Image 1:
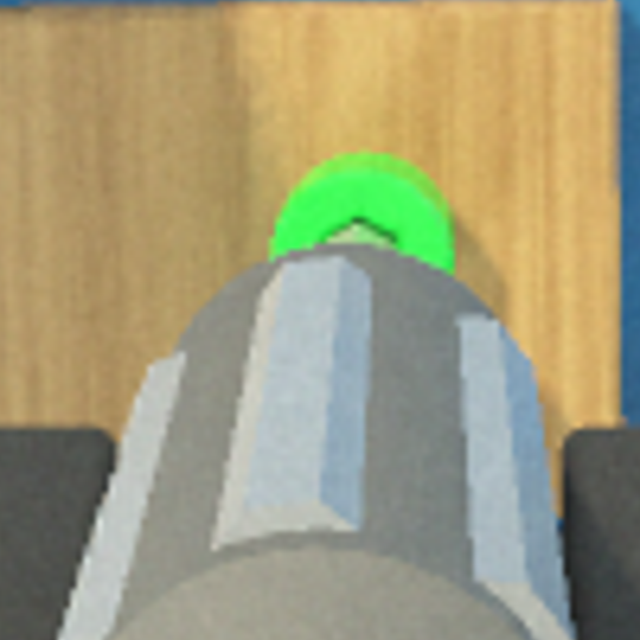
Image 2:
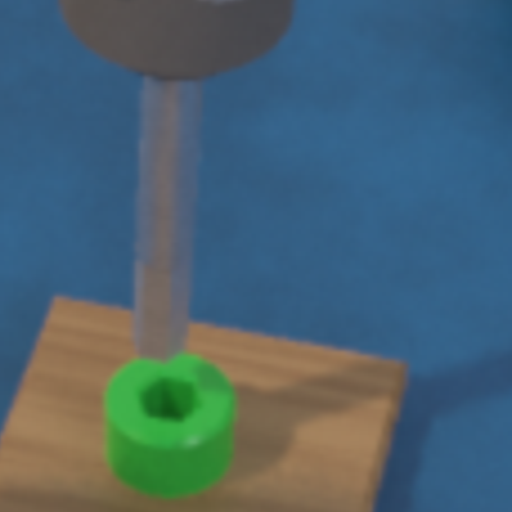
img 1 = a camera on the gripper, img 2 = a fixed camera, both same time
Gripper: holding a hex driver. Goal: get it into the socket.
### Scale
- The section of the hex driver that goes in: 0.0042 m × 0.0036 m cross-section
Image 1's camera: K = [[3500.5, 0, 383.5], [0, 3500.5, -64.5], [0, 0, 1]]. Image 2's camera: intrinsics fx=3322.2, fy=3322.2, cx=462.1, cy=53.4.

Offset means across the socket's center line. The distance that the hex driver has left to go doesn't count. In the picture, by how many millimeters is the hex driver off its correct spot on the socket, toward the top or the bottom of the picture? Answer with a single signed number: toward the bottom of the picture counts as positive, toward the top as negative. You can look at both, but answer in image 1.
-1.0 mm
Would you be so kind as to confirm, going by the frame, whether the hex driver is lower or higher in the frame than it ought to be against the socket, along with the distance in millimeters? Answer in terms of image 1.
Higher, 1.0 mm
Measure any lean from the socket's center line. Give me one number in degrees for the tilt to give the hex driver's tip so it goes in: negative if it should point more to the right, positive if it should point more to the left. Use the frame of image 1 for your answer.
-2°
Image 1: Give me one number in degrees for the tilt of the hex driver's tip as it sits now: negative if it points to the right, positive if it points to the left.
+2°
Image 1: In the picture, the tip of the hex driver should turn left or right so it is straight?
right
